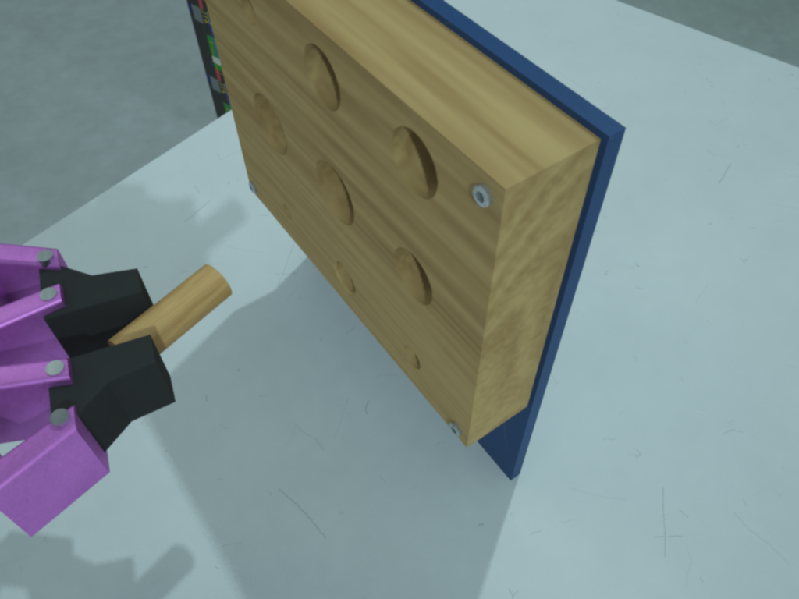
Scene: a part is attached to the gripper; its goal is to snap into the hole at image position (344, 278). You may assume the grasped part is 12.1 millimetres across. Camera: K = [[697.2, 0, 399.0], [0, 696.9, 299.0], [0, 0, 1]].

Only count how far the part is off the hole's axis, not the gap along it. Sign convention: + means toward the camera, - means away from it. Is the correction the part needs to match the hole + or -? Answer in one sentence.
The correction is -.

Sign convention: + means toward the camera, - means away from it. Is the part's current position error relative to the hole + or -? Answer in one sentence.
The error is +.

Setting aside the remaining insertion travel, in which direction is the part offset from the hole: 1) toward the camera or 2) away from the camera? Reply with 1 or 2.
1

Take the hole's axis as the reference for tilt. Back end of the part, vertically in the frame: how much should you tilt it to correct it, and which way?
12°, up

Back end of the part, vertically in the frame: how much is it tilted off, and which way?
12°, down

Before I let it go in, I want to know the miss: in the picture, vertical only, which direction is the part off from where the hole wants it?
Up

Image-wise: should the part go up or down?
Down

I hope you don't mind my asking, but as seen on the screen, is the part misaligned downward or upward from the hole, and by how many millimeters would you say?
Upward, 19 mm

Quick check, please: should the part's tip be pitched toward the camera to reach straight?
Yes

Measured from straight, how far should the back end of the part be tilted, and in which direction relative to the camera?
9°, away from the camera
